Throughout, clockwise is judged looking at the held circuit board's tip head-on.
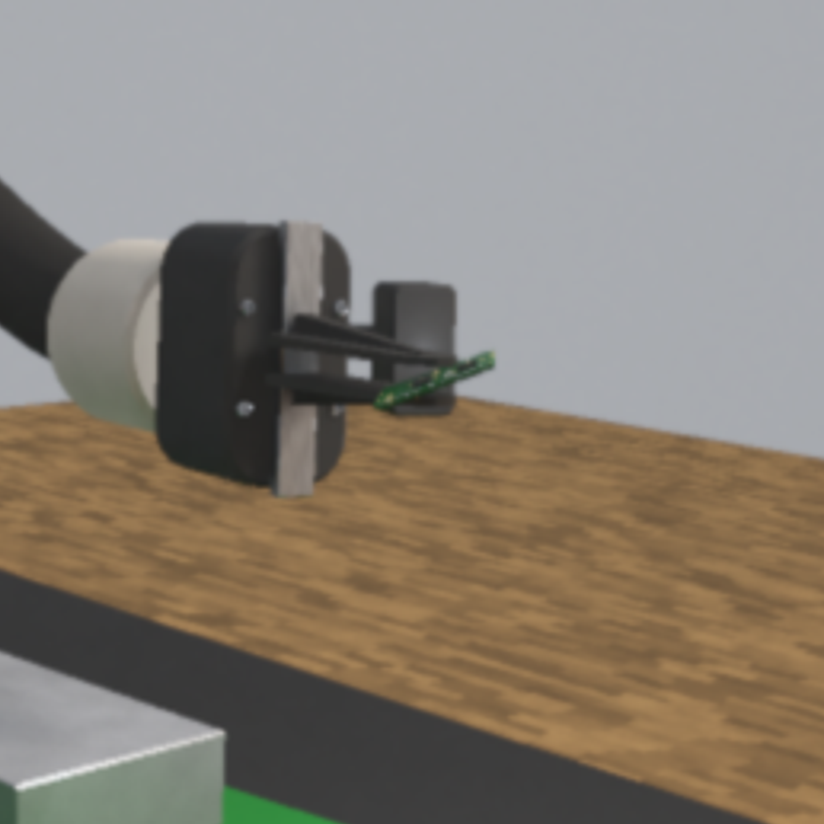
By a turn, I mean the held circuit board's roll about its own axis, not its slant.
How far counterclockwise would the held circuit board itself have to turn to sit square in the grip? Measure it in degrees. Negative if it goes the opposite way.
-22

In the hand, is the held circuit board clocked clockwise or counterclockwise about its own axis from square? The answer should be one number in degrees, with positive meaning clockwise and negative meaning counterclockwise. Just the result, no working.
-22
